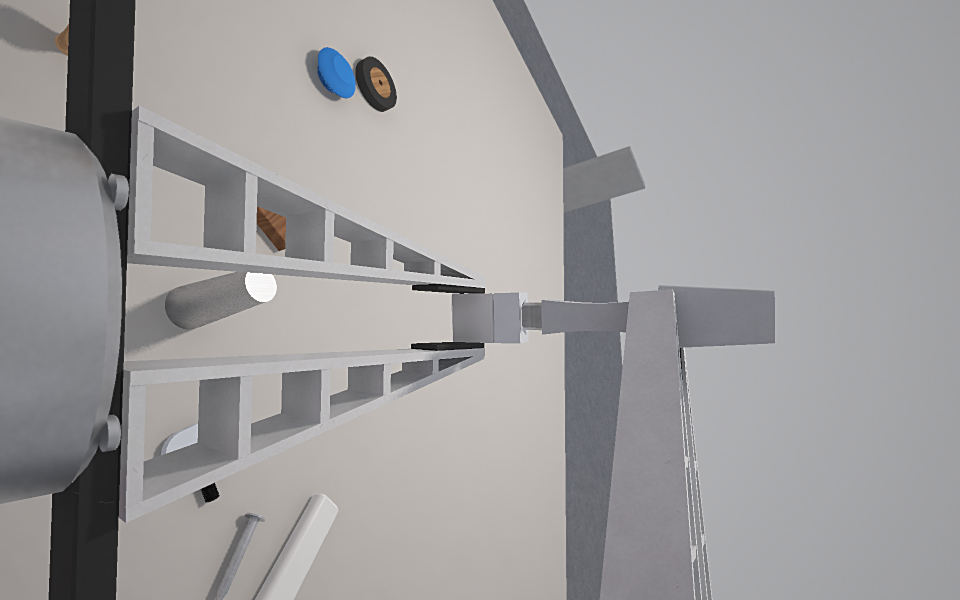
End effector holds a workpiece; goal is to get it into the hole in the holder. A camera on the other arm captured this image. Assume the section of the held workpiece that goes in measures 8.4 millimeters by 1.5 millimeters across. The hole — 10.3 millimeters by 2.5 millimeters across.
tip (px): (522, 316)
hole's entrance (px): (524, 317)
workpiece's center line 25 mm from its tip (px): (604, 316)
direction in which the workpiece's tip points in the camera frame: [-0.90, 0.01, 0.44]
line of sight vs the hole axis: 69°
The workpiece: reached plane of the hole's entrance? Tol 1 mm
yes
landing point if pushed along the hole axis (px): (520, 316)
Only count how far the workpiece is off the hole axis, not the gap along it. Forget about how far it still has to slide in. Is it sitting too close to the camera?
Yes
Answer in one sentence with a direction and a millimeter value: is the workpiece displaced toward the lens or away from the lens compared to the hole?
It is displaced 2.7 mm toward the lens.
